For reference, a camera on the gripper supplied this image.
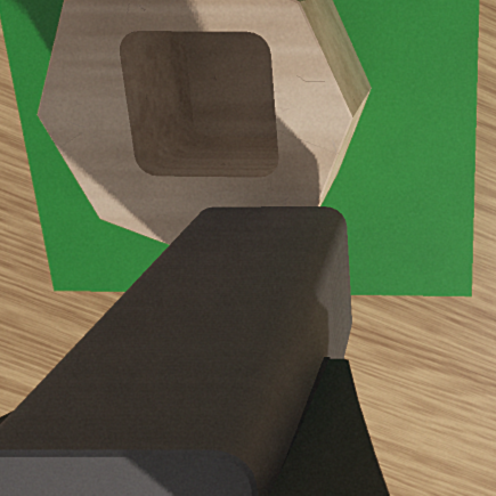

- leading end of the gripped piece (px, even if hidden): x=276, y=274
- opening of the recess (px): x=201, y=106
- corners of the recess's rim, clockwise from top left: x=116, y=30, x=269, y=31, x=280, y=177, x=137, y=176
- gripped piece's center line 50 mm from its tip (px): x=181, y=455
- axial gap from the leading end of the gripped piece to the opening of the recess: 11.7 mm
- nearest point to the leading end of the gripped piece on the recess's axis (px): x=178, y=119
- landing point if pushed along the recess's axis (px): x=289, y=249
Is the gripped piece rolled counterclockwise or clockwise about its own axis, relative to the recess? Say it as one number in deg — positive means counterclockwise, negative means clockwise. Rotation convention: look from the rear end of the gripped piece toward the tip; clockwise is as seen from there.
0.8
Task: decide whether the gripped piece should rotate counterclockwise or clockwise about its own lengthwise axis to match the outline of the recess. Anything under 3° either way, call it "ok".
ok
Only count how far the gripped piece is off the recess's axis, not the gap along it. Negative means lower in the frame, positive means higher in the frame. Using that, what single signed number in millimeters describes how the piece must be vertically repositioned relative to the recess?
+34.0 mm
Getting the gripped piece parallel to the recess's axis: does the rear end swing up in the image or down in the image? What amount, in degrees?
up, 0.7°
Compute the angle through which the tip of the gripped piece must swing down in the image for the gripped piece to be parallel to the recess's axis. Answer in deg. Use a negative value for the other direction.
0.7
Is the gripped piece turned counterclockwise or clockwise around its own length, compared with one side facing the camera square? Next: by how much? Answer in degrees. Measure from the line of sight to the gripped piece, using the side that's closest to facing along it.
counterclockwise, 29.0°
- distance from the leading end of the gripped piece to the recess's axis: 38.0 mm
